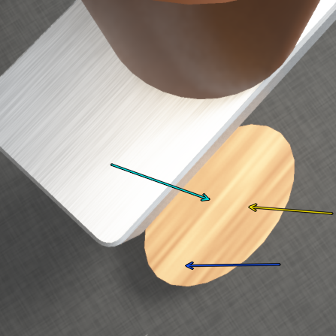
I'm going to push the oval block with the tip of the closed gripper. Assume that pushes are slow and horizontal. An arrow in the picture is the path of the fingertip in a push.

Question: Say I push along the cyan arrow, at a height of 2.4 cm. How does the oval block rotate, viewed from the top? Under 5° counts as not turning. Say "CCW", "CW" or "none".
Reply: none
